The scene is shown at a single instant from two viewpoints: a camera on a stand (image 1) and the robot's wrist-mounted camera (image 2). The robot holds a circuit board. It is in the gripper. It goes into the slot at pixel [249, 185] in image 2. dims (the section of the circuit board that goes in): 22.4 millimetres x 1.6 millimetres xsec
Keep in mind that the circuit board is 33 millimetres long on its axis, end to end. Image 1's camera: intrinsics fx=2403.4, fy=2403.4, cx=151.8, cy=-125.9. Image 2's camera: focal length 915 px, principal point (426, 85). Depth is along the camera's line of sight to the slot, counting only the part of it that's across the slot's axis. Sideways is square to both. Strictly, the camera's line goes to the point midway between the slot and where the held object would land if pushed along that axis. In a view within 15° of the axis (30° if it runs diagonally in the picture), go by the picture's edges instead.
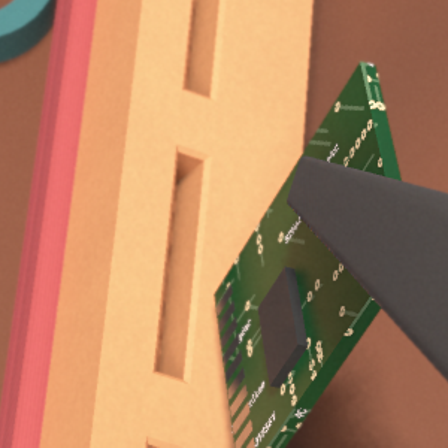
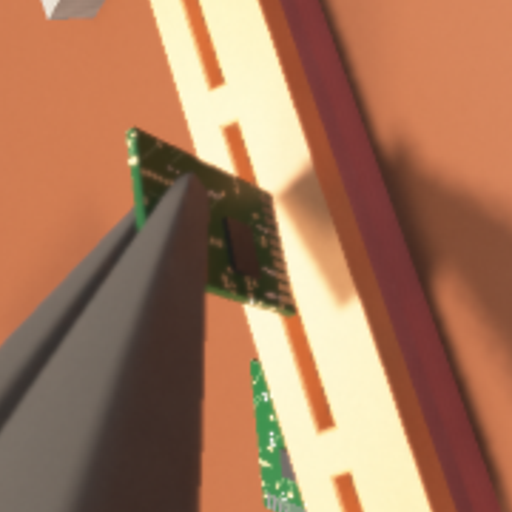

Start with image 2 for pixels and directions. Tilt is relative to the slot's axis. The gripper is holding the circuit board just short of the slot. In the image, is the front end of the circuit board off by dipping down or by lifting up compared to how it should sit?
down
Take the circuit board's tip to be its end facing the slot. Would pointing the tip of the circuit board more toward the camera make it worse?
Yes
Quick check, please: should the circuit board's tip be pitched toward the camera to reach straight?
No
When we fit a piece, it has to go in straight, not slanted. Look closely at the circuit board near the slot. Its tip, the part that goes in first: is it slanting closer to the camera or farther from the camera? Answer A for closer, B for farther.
A
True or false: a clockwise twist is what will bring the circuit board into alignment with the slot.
True
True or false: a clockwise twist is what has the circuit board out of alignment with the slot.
False
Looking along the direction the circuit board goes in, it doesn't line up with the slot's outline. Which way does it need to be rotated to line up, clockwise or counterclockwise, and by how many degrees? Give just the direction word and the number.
clockwise 3
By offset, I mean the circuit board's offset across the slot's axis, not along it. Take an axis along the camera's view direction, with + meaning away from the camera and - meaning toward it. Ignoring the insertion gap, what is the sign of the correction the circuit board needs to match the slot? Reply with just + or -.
+
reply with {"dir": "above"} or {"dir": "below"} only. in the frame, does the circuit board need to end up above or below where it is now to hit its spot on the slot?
{"dir": "above"}
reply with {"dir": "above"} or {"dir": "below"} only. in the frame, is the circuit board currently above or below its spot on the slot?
{"dir": "below"}
